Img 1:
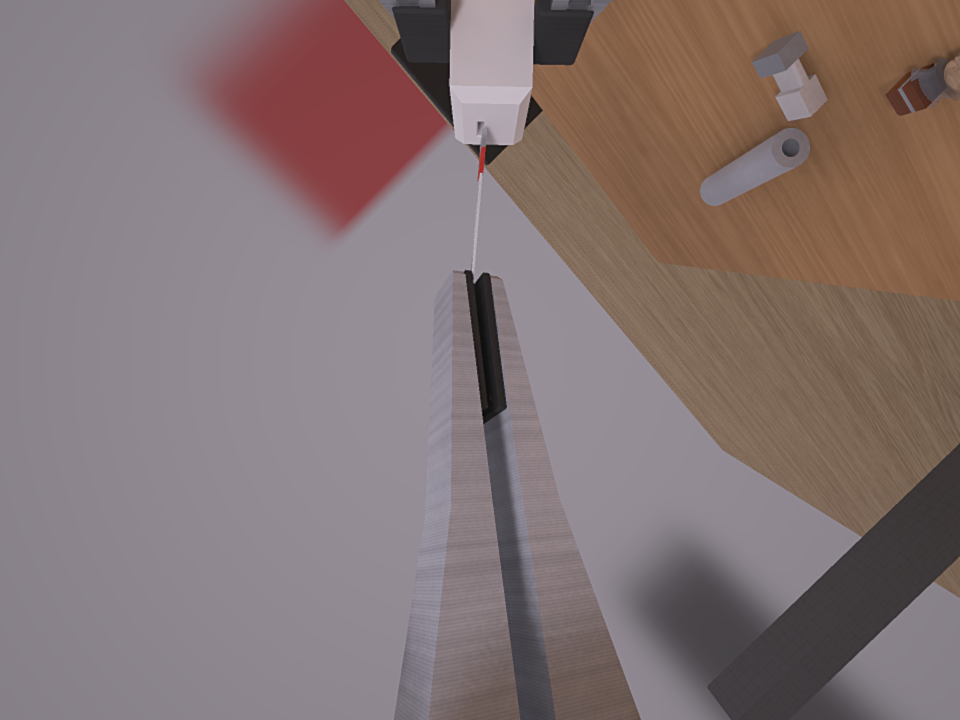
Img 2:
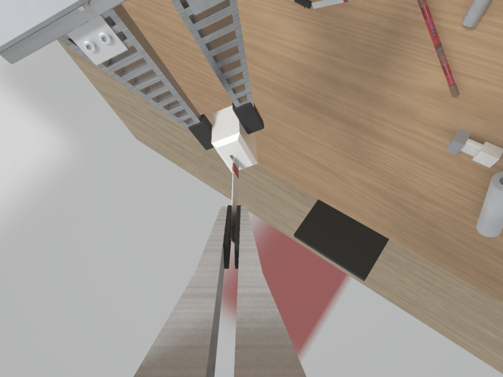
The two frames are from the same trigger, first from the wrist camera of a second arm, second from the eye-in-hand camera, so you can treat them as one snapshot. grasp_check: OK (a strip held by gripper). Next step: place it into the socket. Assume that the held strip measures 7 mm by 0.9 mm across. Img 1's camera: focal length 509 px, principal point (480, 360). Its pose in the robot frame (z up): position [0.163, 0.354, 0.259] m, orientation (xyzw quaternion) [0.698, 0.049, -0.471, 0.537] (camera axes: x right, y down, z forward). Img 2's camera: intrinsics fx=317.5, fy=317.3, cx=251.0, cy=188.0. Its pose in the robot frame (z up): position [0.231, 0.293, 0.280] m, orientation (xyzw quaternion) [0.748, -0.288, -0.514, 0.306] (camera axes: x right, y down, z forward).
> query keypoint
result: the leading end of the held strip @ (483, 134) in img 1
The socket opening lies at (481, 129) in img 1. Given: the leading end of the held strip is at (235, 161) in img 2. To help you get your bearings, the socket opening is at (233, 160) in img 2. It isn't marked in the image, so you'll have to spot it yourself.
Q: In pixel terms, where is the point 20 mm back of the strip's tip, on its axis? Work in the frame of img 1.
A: (476, 220)
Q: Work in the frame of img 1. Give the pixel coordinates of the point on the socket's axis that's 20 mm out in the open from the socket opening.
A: (479, 215)
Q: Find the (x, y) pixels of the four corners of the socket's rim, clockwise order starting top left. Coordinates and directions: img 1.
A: (477, 121), (484, 122), (484, 136), (477, 136)
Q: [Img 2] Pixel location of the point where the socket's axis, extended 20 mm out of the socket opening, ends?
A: (234, 186)
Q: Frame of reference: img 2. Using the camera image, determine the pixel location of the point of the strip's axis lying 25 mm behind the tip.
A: (234, 197)
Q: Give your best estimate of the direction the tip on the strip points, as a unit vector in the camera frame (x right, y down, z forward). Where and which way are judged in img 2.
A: [-0.01, -0.78, 0.62]
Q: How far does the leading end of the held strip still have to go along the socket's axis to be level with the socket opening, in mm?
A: 0.8 mm
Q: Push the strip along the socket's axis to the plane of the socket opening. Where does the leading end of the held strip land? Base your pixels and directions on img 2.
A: (235, 160)
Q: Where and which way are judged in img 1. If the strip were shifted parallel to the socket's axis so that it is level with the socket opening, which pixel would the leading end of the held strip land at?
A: (483, 131)
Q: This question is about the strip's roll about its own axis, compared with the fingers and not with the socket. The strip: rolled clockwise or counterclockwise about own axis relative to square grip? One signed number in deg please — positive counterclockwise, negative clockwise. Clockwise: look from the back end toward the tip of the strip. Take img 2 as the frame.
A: 19
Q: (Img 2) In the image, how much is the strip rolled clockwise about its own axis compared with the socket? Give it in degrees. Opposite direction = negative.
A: 4
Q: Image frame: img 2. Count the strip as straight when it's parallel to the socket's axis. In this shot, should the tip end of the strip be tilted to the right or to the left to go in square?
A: It should be tilted to the left.
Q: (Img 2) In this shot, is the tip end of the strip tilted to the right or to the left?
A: It's tilted to the right.
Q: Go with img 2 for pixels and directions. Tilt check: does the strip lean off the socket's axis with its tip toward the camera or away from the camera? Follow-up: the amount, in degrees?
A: 3° toward
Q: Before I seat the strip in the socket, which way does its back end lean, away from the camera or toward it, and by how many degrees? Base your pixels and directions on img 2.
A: Away from the camera, by 3 degrees.
